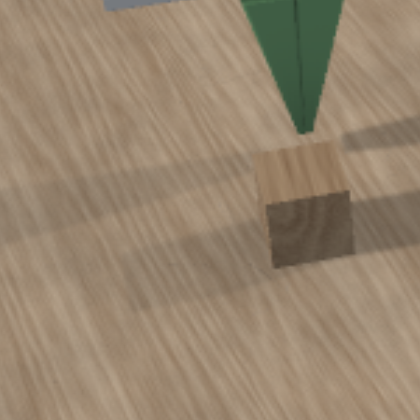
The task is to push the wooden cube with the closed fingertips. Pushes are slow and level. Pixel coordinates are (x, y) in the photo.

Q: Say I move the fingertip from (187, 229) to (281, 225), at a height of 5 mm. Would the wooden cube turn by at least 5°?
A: No.
